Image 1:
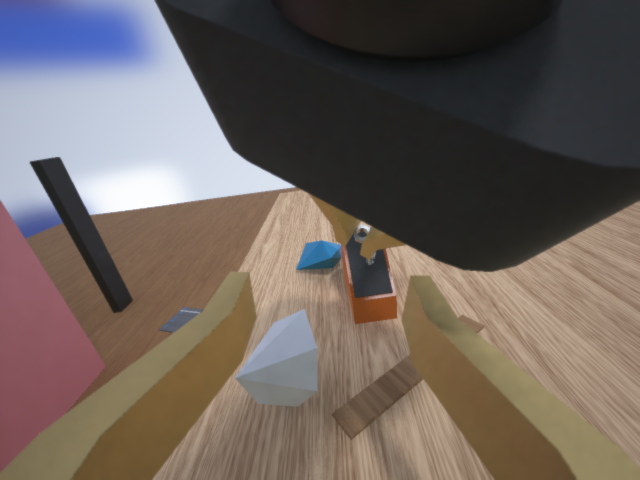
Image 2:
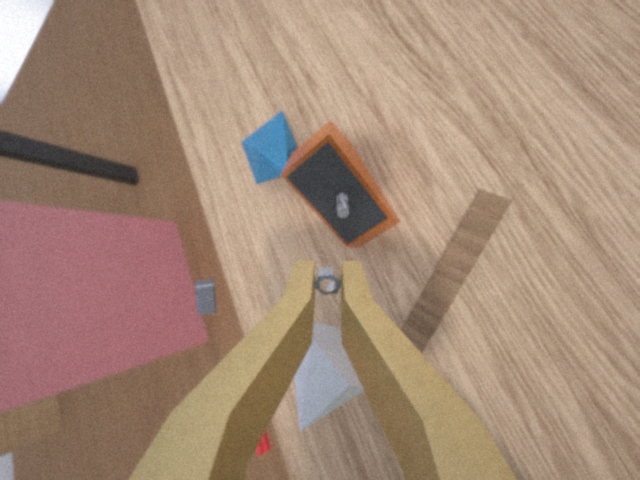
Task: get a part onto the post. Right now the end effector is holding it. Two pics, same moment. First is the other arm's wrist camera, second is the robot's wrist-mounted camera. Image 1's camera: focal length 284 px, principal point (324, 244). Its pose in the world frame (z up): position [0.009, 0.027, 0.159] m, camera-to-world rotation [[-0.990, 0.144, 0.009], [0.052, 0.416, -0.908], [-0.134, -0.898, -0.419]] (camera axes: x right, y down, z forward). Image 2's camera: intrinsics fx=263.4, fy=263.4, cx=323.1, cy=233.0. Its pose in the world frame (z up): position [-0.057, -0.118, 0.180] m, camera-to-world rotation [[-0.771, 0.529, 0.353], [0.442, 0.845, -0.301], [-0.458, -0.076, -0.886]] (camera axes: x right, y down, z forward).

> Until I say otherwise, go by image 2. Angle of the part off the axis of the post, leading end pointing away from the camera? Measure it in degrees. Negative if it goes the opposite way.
0

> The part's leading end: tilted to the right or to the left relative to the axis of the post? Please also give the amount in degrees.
1 degree right

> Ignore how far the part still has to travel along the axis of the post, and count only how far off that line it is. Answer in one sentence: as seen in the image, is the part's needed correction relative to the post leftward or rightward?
Its needed correction is rightward.

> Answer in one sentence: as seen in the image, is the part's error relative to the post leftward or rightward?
Its error is leftward.

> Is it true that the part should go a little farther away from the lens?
No
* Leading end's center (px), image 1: (362, 236)
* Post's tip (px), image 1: (371, 253)
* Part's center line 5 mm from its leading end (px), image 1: (362, 232)
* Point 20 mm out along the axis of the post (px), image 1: (374, 243)
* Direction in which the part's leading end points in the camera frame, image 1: [0.08, 0.38, 0.92]
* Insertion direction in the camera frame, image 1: [0.06, 0.38, 0.92]
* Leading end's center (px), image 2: (328, 276)
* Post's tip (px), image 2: (343, 212)
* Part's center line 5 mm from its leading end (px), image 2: (327, 285)
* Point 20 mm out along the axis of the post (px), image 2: (344, 233)
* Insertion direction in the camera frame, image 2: [0.04, -0.52, 0.86]
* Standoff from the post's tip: 40 mm
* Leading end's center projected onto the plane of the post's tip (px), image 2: (329, 226)
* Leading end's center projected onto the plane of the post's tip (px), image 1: (359, 257)
